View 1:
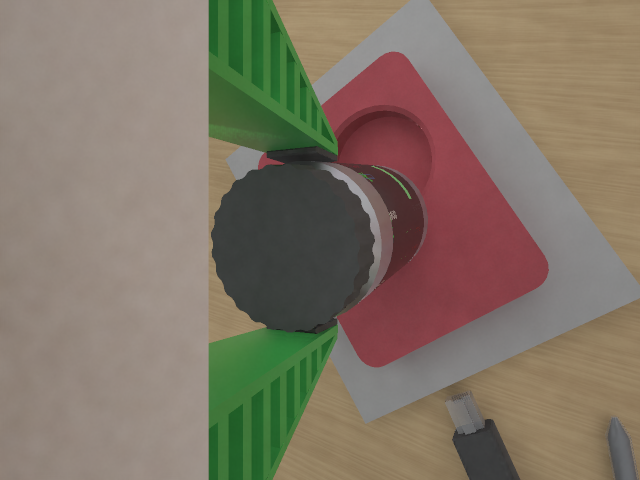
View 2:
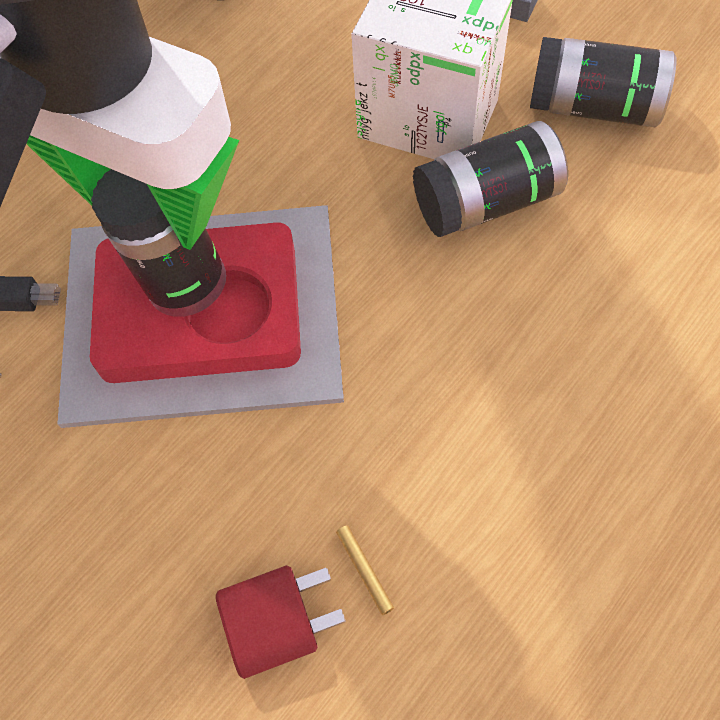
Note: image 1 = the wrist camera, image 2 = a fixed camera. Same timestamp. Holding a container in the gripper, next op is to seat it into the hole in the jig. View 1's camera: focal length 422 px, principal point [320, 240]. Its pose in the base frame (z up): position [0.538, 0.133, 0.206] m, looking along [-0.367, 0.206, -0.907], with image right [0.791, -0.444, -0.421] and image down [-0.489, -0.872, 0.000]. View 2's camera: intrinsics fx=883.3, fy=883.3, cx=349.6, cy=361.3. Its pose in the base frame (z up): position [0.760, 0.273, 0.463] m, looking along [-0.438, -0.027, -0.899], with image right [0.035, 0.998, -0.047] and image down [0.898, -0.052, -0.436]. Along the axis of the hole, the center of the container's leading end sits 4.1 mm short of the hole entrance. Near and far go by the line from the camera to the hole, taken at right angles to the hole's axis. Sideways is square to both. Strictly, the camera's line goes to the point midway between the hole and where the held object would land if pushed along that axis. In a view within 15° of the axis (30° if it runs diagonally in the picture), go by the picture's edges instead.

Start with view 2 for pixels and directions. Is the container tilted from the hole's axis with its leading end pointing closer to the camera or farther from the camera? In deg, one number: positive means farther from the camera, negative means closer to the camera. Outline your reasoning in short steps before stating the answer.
If it were straight, the container would be seen about 33° from end-on
It's seen about 40° from end-on
Its rear end leans 40 - 33 = 7° farther from the camera, so its leading end points closer to the camera
Final answer: -7
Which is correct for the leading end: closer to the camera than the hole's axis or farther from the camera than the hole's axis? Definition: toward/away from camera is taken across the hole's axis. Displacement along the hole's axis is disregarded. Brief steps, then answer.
View 2: leading end at [188, 284], hole at [227, 303]
View 1: leading end at [374, 219], hole at [376, 163]
Let g be the gap along the axis, d the offset away from view 2's camera, and s the offset to the right in view 2
s ≈ -16.9 mm
In view 2 it looks 17.8 mm out along the axis: 0.52 g + 0.85 d + 0.03 s = 17.8
In view 1 it looks 21.5 mm across the axis (down is positive): 0.99 d - 0.17 s = 21.5
Solving: g = 4.5 mm, d = 18.8 mm
Final answer: farther
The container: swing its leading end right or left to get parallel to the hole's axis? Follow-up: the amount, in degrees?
5 degrees left
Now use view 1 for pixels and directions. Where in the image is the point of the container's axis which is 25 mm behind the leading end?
[354, 226]
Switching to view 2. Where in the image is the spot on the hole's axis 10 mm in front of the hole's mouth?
[224, 295]
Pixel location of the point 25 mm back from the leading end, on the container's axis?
[173, 258]
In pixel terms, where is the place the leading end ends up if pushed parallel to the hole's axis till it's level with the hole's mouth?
[189, 287]
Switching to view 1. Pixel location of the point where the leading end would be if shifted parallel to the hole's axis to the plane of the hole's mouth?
[377, 220]
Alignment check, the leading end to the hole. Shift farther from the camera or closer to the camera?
farther
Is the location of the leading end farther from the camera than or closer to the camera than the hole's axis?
closer
